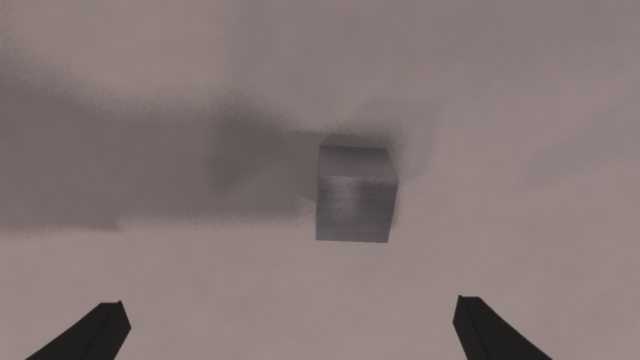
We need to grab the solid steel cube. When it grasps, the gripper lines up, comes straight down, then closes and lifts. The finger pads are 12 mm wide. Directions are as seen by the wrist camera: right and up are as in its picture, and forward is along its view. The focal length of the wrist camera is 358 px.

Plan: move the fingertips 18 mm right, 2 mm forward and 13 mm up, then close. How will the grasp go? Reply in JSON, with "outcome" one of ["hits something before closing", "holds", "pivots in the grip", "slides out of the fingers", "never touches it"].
{"outcome": "never touches it"}

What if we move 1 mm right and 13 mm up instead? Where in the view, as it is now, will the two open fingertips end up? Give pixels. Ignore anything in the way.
(131, 272) and (459, 267)

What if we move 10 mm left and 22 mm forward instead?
(131, 292) and (406, 287)
